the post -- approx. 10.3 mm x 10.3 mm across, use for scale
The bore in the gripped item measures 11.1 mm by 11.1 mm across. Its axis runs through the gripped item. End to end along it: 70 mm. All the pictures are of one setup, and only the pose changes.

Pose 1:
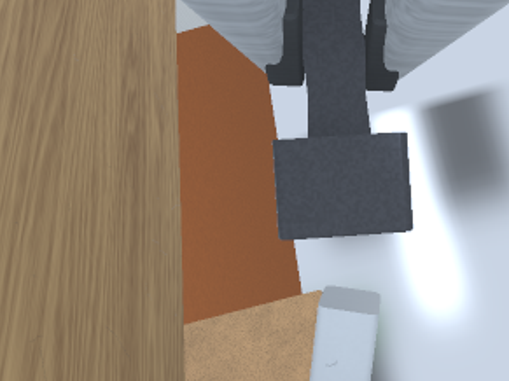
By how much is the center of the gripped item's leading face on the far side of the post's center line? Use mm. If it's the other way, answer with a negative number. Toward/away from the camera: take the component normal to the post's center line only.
-6.1

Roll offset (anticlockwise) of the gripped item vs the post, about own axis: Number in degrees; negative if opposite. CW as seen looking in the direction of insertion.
8

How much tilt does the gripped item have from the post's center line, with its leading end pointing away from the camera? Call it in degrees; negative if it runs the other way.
-7

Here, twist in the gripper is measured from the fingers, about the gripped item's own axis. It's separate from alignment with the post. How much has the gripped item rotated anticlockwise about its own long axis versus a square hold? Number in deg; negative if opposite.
0
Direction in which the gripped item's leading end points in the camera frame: [0.07, 1.00, -0.01]
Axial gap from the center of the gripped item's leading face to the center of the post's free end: 14.0 mm

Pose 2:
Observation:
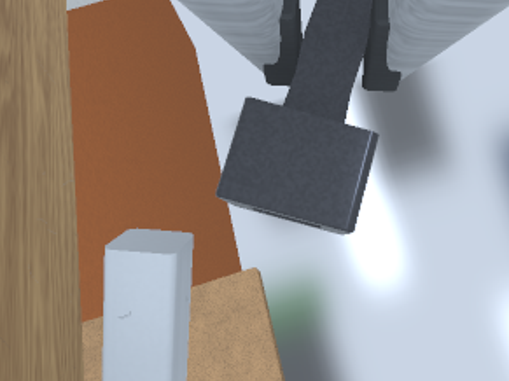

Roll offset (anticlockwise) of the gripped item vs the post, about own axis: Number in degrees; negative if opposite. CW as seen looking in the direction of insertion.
0

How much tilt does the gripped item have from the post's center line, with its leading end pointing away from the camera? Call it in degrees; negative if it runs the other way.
-16

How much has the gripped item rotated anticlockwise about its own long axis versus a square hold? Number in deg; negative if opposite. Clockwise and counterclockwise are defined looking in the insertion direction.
2
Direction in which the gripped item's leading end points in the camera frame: [-0.26, 0.95, -0.17]
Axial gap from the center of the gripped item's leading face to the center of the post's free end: 4.9 mm

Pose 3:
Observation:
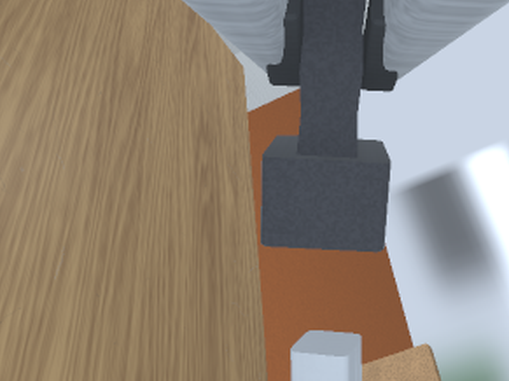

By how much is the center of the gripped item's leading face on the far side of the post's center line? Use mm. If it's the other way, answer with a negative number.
-0.1

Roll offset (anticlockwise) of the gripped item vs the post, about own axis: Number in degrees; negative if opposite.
17

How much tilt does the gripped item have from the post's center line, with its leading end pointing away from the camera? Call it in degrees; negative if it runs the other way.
11

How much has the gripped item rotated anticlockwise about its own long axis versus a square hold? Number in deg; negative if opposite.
-1
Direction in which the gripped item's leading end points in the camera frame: [-0.06, 0.97, 0.22]
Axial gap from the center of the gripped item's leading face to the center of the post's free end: 19.9 mm

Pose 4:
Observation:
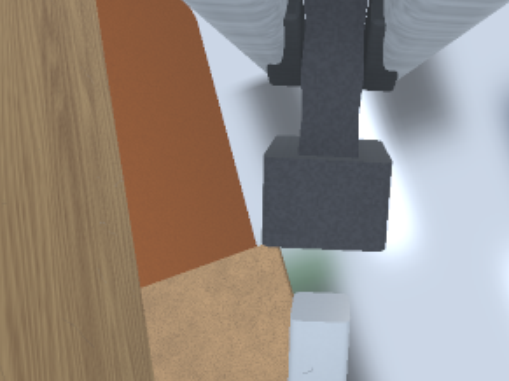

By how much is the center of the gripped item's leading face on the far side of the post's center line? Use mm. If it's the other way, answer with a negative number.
0.0

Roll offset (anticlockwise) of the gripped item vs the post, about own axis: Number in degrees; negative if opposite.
0

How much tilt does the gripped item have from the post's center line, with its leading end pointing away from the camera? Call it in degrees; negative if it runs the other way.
0

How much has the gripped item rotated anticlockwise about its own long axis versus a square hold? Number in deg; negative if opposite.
0
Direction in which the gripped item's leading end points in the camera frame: [-0.06, 0.97, 0.22]
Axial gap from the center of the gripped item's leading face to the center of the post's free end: 14.8 mm

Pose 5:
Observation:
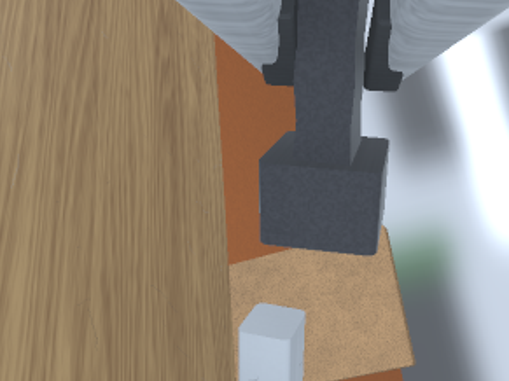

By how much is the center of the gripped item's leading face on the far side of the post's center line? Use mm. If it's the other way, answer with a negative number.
-1.0

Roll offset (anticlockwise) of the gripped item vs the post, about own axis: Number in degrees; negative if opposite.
5

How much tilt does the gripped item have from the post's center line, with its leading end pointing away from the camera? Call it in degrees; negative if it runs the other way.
4

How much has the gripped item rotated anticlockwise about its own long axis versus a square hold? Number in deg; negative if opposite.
-9
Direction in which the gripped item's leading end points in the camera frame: [-0.04, 0.94, 0.33]
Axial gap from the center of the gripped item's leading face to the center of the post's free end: 20.0 mm

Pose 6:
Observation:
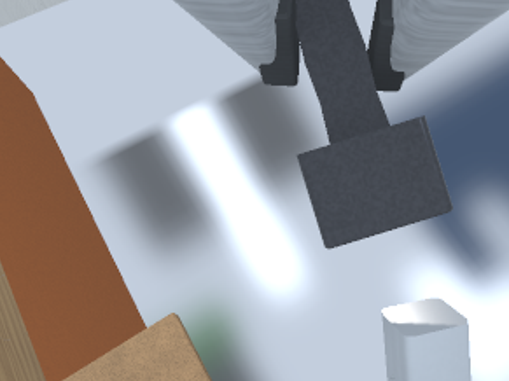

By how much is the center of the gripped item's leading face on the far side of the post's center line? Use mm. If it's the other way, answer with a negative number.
6.8

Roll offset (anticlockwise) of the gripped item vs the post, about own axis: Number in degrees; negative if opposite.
-16

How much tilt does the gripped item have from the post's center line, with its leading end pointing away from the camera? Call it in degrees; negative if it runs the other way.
-6

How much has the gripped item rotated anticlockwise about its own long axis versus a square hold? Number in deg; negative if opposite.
-2
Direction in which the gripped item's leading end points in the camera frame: [0.29, 0.96, 0.01]
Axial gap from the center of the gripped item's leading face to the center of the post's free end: 12.9 mm

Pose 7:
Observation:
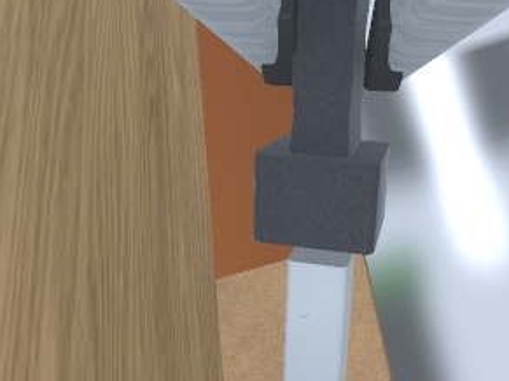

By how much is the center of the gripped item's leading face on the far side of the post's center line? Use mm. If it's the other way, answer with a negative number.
-0.2

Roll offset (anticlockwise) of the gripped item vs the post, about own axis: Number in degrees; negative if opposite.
0

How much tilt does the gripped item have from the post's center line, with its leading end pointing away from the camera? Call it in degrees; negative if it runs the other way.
0

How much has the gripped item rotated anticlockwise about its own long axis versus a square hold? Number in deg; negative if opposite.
-11
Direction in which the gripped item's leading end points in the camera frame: [-0.06, 0.97, 0.22]
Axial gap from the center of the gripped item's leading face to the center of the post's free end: 4.6 mm

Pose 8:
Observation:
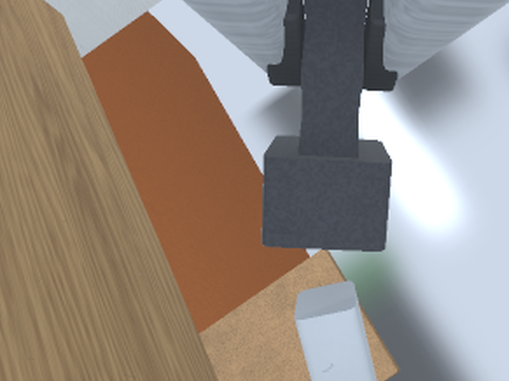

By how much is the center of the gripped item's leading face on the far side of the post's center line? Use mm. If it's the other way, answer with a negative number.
3.2

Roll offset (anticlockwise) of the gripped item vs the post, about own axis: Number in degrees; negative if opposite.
0

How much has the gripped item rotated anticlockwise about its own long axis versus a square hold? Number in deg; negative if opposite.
0
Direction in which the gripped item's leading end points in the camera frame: [-0.06, 0.97, 0.22]
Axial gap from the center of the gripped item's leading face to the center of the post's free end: 11.3 mm
